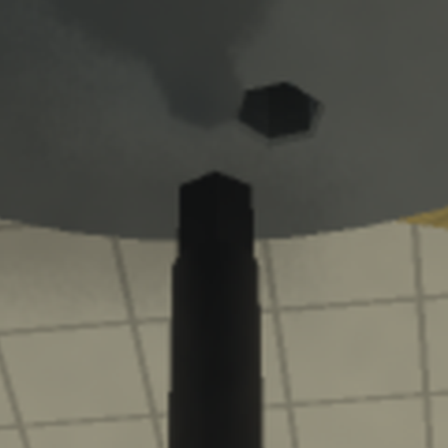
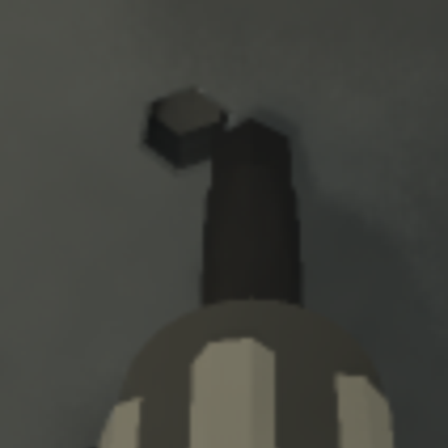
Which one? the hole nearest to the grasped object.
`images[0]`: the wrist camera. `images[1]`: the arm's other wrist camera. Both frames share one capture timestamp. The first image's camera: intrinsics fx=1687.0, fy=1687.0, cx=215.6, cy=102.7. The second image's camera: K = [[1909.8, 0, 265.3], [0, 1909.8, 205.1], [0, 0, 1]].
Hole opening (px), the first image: (277, 114)
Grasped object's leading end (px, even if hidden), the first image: (215, 197)
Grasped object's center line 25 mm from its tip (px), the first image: (215, 395)
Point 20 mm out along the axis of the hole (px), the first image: (277, 266)
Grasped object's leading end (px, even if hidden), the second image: (251, 155)
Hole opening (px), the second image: (186, 131)
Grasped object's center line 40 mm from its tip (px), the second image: (252, 393)
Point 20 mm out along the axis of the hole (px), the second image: (186, 214)
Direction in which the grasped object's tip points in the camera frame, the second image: [-0.01, -0.47, 0.88]
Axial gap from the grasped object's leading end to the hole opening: 10 mm
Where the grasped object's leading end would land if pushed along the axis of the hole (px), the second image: (248, 116)
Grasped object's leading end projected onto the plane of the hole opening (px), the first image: (218, 123)

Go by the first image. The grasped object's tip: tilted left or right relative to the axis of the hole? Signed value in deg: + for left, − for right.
+2

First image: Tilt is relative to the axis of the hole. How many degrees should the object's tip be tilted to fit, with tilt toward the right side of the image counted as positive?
2°

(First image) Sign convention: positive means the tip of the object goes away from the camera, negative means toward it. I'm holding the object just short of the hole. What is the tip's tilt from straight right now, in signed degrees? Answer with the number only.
4

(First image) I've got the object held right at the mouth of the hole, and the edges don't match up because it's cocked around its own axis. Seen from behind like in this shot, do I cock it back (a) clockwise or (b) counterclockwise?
a

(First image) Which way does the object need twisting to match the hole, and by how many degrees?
Clockwise, 11°

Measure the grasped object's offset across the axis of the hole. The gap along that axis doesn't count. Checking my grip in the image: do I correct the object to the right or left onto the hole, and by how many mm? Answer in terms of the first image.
Right, 6 mm

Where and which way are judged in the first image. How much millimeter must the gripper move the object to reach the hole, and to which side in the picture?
6 mm to the right

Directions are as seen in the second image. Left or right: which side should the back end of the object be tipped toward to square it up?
Right

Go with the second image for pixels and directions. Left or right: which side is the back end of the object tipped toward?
Left

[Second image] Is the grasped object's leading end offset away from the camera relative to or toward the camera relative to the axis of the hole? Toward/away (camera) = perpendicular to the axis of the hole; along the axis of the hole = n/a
Toward

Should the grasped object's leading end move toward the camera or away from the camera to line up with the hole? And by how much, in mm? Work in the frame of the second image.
Away, 1 mm
